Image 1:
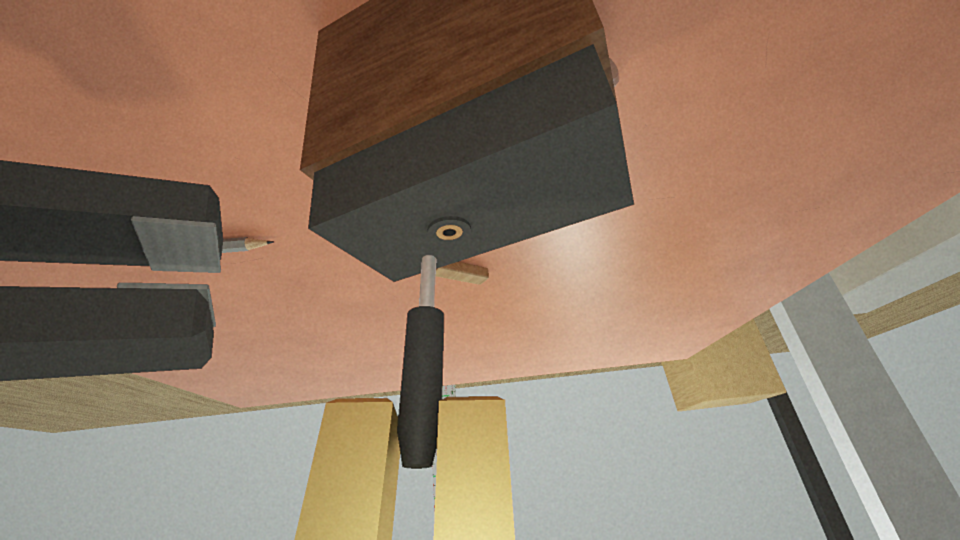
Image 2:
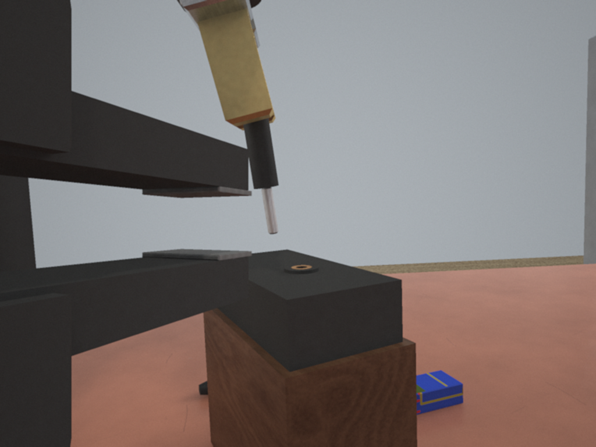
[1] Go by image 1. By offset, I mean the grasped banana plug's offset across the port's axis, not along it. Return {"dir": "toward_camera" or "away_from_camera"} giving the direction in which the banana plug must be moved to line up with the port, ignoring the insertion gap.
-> {"dir": "away_from_camera"}

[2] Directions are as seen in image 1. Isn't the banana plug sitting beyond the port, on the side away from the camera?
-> No

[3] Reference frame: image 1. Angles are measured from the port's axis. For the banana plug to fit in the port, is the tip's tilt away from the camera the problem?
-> Yes

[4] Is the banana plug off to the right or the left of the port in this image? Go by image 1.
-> The left

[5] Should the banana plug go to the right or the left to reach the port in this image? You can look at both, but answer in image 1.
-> The right

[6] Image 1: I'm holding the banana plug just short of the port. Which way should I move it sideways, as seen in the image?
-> Right.

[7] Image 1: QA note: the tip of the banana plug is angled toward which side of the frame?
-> Right
